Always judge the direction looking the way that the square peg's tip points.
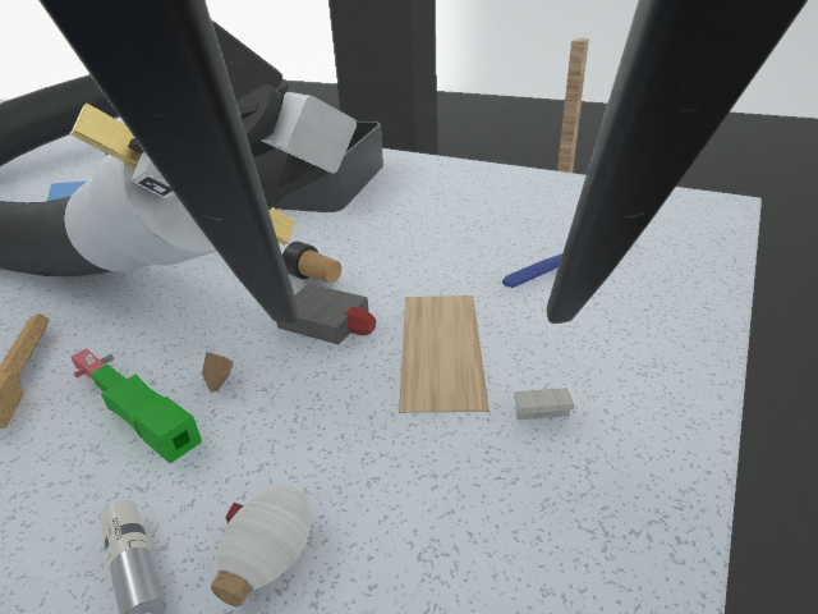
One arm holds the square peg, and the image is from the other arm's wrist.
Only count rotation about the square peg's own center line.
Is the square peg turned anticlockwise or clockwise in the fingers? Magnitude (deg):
8° clockwise
